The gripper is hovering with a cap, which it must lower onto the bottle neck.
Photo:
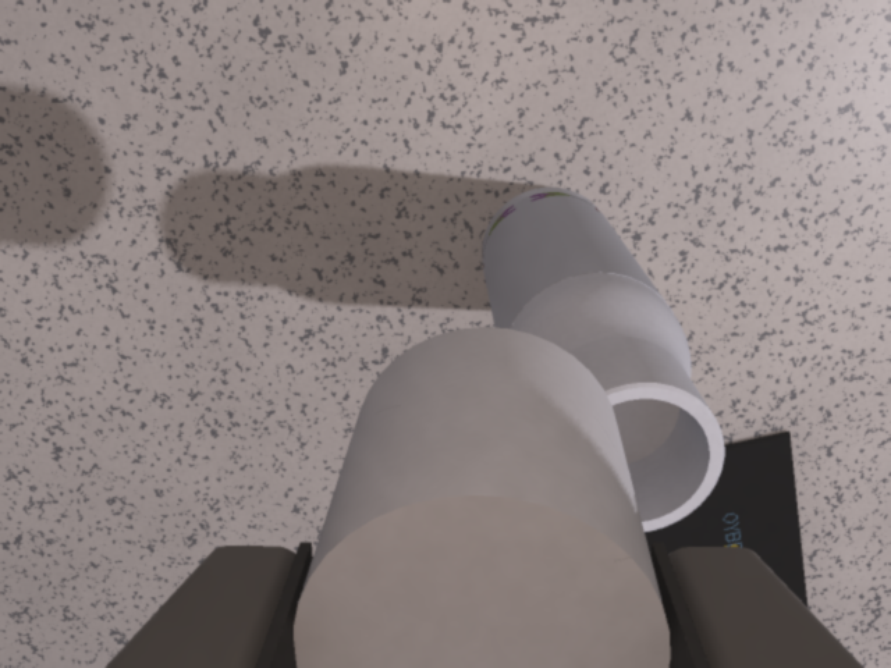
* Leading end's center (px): (486, 447)
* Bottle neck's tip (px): (638, 462)
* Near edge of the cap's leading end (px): (447, 330)
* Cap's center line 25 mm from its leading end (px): (480, 640)
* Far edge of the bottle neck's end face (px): (656, 531)
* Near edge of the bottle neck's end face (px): (618, 388)
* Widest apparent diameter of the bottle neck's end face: 177 px
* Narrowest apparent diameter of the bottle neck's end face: 147 px
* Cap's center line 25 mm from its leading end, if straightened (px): (512, 642)
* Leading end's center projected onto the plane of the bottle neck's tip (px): (479, 393)

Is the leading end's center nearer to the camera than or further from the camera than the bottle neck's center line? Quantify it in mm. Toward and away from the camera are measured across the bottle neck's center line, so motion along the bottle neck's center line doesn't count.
Nearer, 13.2 mm

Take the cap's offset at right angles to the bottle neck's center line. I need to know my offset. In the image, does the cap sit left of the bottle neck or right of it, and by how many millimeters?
Left of it, 13.8 mm

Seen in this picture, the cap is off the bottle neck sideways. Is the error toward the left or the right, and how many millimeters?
Toward the left, 13.8 mm

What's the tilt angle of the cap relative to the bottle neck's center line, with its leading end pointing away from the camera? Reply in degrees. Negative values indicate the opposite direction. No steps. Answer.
+1.8

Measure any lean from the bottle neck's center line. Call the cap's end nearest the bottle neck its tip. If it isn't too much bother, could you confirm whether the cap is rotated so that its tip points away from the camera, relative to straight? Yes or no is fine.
Yes

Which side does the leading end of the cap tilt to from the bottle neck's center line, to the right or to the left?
Right
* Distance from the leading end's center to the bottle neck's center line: 19.1 mm
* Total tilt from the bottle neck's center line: 4.9°
